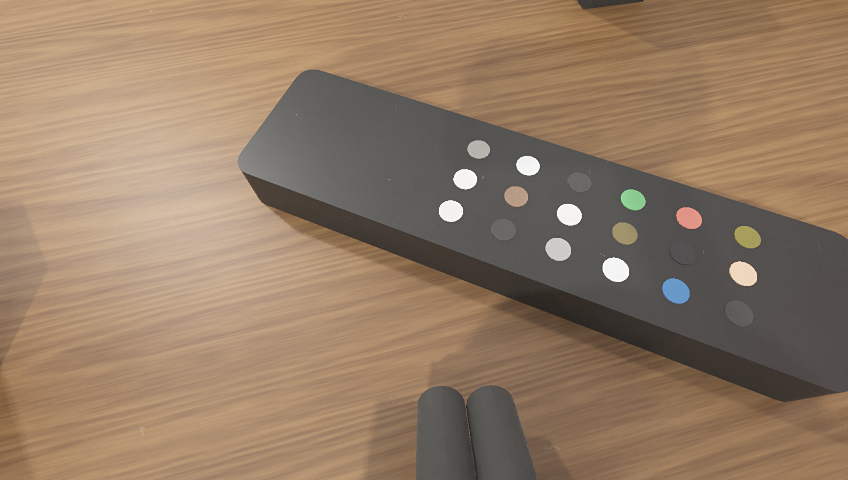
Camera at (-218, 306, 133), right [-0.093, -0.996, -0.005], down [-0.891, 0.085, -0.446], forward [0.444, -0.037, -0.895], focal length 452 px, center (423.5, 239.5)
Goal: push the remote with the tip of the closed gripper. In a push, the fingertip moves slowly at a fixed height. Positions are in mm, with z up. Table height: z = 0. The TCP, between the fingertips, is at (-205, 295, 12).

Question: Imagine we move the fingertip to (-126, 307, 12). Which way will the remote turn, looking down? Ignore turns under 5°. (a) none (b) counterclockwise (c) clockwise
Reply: c

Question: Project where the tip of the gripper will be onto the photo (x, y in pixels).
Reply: (395, 154)

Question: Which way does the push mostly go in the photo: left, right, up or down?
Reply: up
